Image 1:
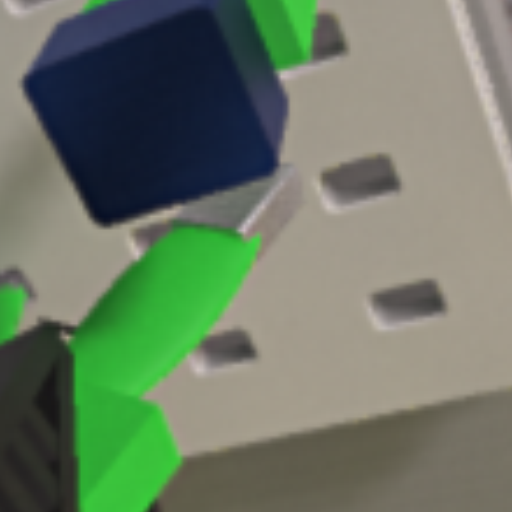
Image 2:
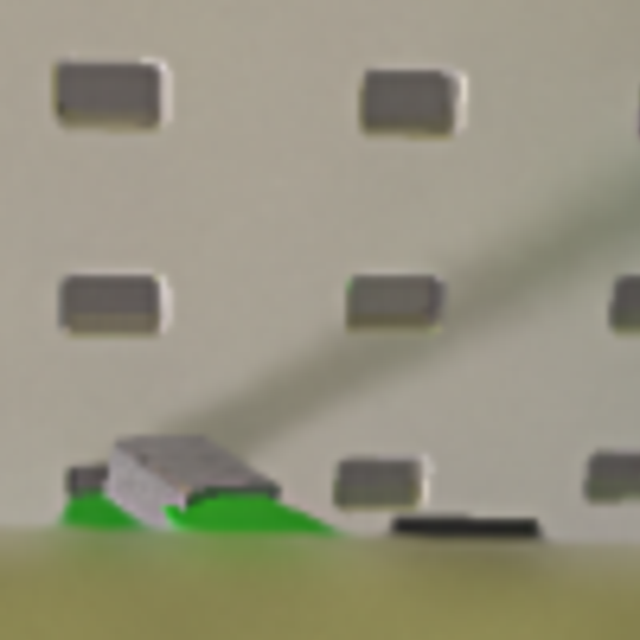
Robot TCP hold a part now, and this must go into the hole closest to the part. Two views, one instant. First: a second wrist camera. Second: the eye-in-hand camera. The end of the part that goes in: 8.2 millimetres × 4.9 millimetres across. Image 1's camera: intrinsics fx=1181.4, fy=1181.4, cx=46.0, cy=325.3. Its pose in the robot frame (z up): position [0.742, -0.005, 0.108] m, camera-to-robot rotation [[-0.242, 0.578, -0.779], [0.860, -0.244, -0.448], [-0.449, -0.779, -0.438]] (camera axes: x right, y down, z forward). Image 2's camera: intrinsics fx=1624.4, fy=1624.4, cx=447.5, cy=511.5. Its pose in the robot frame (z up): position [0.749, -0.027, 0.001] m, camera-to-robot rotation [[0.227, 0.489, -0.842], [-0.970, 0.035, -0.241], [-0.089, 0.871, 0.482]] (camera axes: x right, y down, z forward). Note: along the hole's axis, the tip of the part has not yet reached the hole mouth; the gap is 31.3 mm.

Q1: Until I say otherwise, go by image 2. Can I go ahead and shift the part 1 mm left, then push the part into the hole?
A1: No. Swing the part's back end 27 degrees left, pivoting on its tip. Roll it 11 degrees counterclockwise, as seen from its back end. Then make that move, and guide it straight in.

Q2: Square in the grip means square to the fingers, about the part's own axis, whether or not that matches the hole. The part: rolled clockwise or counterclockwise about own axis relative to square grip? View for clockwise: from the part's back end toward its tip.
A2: clockwise
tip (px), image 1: (266, 178)
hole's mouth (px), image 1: (302, 46)
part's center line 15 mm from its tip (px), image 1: (184, 276)
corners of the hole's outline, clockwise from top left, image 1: (258, 38), (330, 11), (347, 54), (275, 79)
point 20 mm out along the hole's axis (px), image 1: (288, 121)
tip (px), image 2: (154, 464)
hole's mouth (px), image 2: (113, 306)
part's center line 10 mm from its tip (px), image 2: (227, 515)
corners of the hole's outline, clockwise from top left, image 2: (63, 278), (162, 278), (162, 334), (64, 335)
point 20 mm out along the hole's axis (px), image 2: (126, 401)
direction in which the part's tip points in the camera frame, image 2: [-0.65, -0.39, 0.66]
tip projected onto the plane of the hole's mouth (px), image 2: (128, 305)
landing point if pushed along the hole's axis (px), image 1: (291, 51)

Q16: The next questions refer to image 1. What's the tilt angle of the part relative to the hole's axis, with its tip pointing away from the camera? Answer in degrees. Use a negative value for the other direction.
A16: -17

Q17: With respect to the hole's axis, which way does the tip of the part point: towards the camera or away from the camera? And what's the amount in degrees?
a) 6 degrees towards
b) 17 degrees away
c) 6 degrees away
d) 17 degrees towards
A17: d
